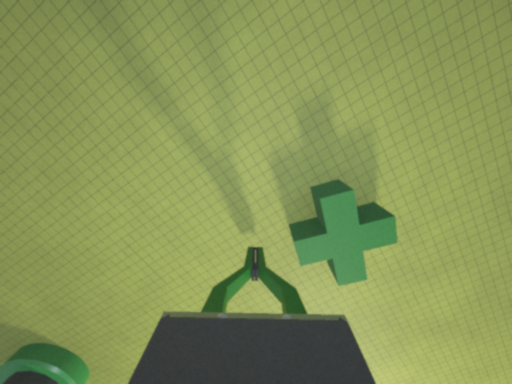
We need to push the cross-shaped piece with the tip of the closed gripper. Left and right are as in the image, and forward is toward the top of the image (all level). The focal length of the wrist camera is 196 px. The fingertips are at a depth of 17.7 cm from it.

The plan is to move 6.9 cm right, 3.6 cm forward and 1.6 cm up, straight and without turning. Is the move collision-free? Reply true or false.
false

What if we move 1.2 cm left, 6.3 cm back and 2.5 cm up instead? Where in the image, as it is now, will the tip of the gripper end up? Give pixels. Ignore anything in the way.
[241, 328]

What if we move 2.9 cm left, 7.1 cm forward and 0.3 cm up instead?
[217, 175]

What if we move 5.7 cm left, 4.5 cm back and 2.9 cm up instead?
[186, 318]

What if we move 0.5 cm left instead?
[249, 251]
